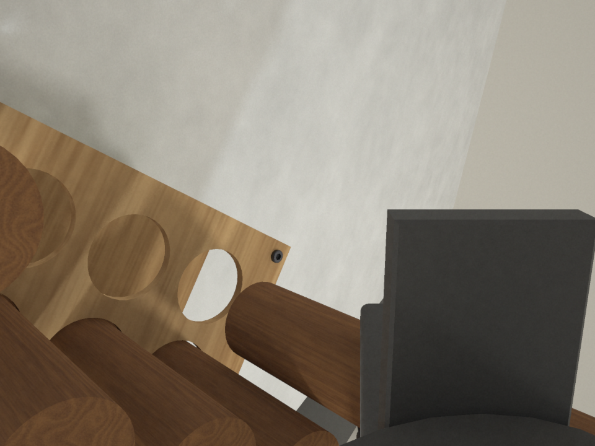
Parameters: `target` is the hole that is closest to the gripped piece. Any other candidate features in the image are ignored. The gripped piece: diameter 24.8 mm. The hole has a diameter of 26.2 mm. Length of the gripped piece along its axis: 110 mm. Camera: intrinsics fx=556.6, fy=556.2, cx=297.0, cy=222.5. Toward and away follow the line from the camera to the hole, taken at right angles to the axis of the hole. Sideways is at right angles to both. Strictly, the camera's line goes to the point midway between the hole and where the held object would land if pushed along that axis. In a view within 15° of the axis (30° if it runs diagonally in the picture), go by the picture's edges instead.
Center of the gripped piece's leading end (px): (257, 319)
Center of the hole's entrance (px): (211, 286)
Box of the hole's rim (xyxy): [177, 249, 242, 323]
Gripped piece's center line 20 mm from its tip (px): (299, 341)
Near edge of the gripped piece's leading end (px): (230, 306)
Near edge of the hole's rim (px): (183, 272)
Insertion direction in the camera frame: [-0.68, -0.19, 0.71]
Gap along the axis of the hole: 21 mm
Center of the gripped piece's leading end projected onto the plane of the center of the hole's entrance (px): (219, 300)
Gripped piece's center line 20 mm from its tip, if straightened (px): (299, 341)
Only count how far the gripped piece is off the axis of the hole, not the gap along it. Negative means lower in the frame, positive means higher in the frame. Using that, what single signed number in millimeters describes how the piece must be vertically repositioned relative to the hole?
+3 mm
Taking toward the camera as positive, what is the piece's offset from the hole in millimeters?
-6 mm
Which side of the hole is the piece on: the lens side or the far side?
the far side
